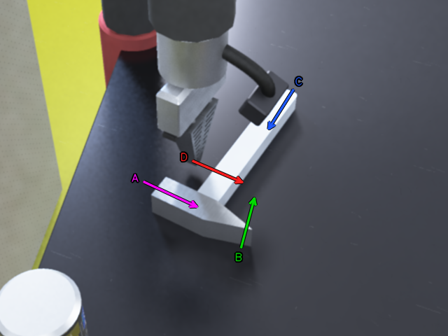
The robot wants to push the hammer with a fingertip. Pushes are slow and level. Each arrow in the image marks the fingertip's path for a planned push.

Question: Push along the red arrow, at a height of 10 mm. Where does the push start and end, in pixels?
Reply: From [193, 161] to [241, 182]

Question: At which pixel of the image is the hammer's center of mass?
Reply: [201, 204]

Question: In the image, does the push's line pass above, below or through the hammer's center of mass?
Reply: Above it

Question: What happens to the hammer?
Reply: It slides, and turns clockwise by about 30° (seen from above).
